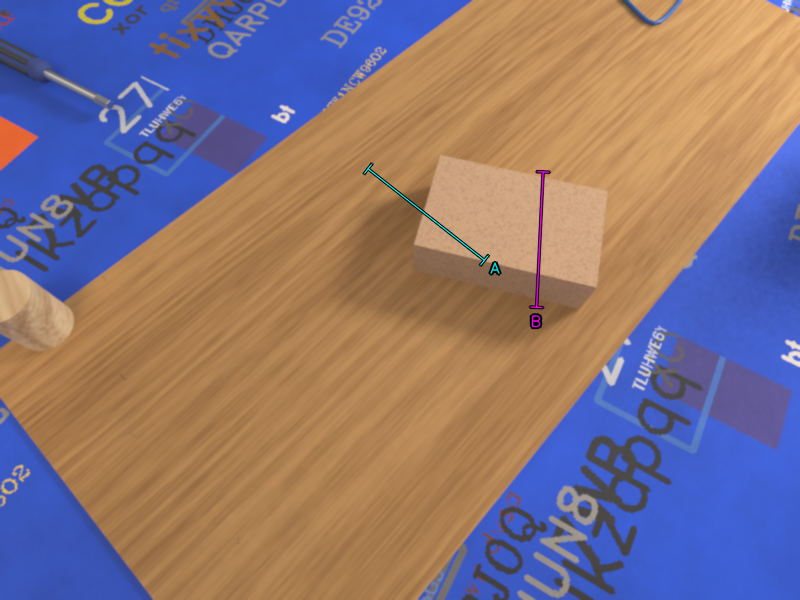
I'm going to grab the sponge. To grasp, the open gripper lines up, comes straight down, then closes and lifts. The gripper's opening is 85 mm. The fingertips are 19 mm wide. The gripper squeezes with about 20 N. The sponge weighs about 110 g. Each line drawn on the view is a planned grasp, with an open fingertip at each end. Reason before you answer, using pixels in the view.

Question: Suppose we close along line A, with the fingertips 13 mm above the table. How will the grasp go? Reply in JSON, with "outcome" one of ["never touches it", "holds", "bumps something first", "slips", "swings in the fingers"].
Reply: Open fingertips: (368, 168) and (484, 260)
Way in: a finger hits the sponge at (511, 243).
Answer: {"outcome": "bumps something first"}
